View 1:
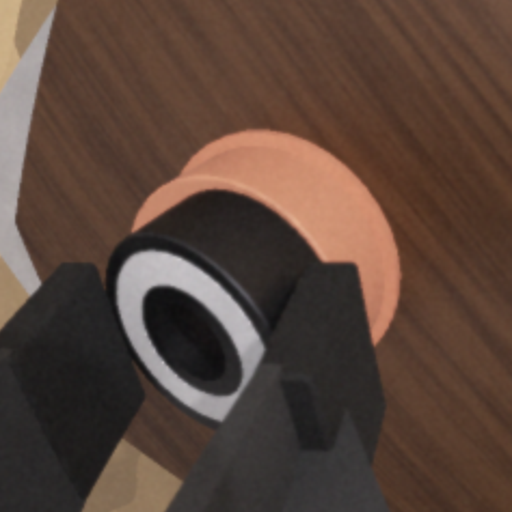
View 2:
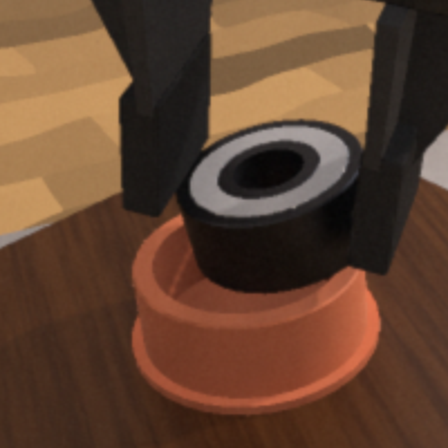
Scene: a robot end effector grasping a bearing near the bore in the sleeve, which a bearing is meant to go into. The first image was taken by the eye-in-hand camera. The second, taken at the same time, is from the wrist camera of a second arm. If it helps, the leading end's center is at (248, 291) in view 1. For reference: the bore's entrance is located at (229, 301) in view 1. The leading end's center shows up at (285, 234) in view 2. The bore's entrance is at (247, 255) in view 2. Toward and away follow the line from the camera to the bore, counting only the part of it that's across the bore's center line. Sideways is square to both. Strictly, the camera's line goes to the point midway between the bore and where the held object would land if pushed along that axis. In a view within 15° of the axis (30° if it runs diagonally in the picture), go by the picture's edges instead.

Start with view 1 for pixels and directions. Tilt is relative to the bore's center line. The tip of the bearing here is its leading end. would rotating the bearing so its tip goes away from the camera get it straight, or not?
yes
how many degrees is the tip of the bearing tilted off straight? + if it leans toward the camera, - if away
+8°
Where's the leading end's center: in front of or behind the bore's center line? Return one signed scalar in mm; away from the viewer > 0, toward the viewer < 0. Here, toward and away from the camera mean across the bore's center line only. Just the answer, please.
-6.7
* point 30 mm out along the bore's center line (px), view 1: (104, 418)
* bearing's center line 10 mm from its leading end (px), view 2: (272, 185)
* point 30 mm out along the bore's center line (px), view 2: (229, 94)
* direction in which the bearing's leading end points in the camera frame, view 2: [0.20, 0.83, 0.53]
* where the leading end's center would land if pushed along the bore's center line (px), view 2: (286, 247)
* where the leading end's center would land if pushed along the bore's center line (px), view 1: (257, 283)
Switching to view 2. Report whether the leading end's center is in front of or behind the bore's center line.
behind
